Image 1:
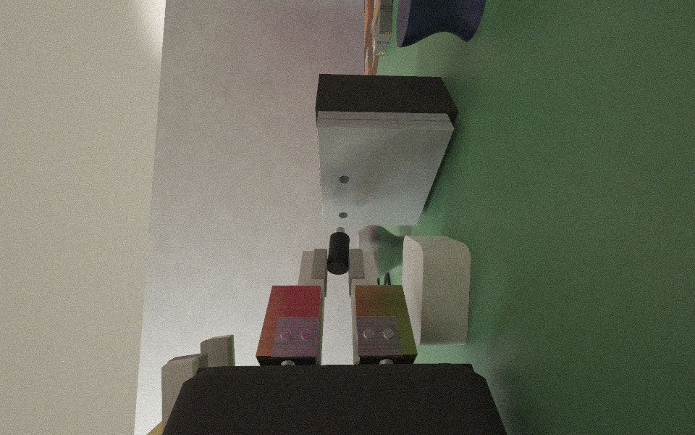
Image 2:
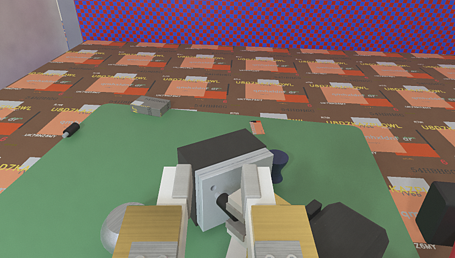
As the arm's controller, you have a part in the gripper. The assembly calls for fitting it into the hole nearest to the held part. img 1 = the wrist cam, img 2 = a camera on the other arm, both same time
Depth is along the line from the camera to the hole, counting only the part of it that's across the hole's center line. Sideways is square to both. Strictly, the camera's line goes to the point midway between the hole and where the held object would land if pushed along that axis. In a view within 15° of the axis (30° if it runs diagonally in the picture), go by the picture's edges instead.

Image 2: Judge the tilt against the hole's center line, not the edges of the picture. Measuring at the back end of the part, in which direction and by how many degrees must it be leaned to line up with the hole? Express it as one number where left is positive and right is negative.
+7°

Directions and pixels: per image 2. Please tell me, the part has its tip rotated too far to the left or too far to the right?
Too far to the left.

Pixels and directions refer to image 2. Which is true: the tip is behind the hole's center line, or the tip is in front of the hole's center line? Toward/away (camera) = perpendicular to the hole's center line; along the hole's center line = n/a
In front

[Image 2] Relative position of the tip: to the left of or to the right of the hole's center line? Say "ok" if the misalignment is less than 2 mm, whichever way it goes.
ok
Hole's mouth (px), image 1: [343, 215]
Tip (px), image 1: [340, 229]
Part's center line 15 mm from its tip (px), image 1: [339, 248]
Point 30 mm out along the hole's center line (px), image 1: [343, 254]
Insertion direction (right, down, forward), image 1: [-0.02, -0.78, 0.62]
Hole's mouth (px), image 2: [213, 188]
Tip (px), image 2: [217, 194]
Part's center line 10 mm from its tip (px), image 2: [224, 200]
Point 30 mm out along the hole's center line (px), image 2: [230, 210]
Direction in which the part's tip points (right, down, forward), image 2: [-0.59, -0.39, 0.71]
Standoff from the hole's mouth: 1.06 cm
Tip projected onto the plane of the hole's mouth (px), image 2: [211, 187]
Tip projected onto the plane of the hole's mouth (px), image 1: [340, 216]

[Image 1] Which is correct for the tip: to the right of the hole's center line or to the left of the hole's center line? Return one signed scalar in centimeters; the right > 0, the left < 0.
-0.20

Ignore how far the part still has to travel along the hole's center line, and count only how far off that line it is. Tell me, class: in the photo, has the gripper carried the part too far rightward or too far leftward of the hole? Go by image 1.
It has carried it too far leftward.

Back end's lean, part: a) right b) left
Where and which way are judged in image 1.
b
